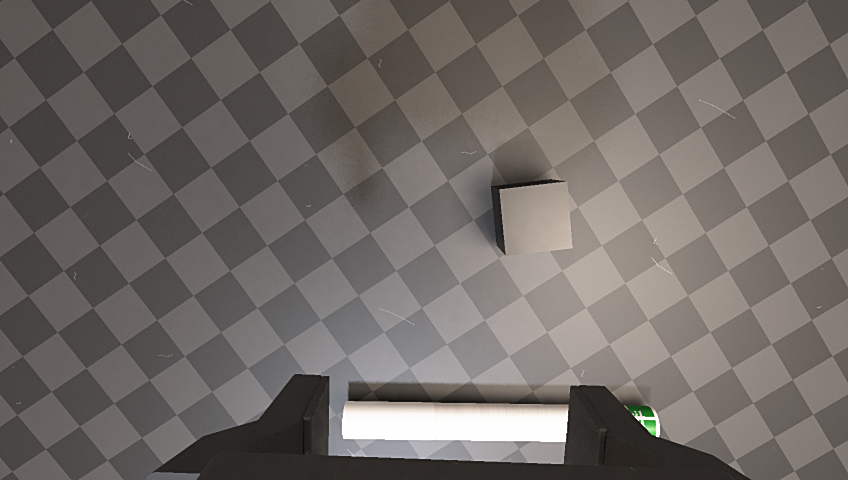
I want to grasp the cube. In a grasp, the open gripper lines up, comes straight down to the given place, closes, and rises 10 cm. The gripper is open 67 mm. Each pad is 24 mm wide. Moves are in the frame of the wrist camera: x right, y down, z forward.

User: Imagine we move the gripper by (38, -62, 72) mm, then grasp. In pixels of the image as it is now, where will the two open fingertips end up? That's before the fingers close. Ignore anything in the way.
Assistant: (450, 211) and (610, 217)

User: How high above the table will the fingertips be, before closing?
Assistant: 13 mm

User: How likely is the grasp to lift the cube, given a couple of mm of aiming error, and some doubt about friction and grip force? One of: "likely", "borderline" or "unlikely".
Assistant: likely

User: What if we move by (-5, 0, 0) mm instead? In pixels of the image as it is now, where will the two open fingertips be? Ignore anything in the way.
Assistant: (310, 415) and (547, 424)

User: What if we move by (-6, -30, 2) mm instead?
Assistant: (308, 308) and (542, 318)

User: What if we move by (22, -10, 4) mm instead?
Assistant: (406, 377) and (638, 386)

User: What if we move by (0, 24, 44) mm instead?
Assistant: (351, 440) and (533, 447)

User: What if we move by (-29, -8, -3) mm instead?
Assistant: (221, 391) and (463, 401)
